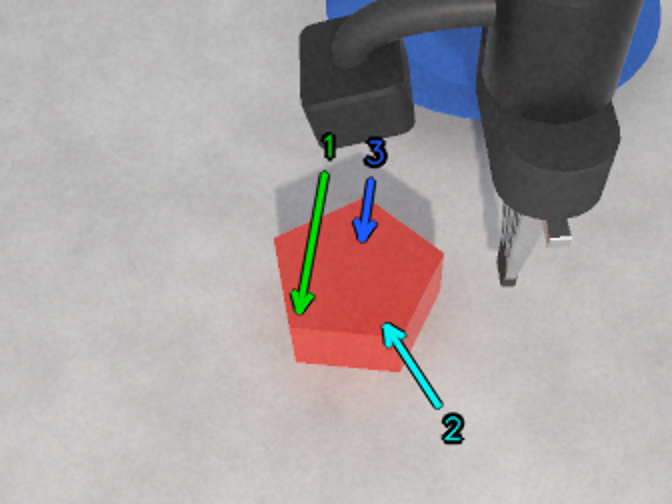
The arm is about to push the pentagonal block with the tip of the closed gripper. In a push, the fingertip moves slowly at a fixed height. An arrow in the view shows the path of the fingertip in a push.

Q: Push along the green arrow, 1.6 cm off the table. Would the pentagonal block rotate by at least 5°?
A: Yes
